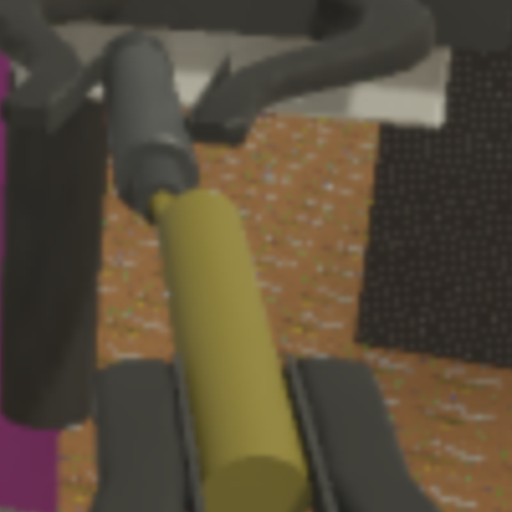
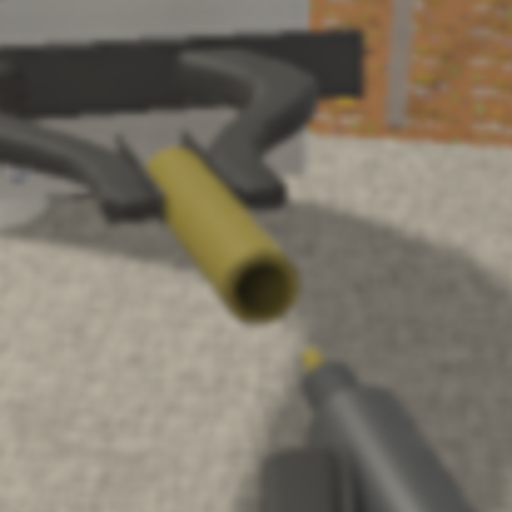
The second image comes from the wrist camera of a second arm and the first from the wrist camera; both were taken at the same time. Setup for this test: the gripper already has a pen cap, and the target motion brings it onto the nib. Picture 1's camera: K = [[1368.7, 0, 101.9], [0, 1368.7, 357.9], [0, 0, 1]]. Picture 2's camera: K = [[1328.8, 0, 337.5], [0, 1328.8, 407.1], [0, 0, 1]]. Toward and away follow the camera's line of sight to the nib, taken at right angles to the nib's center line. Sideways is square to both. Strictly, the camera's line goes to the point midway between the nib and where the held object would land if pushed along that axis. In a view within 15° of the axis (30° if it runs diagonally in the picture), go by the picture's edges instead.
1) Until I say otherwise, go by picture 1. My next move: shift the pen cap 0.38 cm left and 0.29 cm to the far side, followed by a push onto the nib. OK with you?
No. Swing the pen cap's back end 7° to the near side, pivoting on its leading end. Then make that move, and push it straight on.
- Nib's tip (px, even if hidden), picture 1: (165, 224)
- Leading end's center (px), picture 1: (199, 227)
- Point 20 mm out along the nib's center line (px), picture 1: (179, 291)
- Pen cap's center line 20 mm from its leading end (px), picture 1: (218, 320)
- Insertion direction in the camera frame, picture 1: [-0.03, -0.46, 0.89]
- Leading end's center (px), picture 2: (262, 289)
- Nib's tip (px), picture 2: (309, 354)
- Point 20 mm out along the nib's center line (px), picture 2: (263, 278)
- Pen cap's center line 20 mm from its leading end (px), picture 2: (221, 238)
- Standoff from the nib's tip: 1.02 cm
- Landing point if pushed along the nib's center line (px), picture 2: (286, 329)
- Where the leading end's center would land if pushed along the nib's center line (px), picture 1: (191, 195)
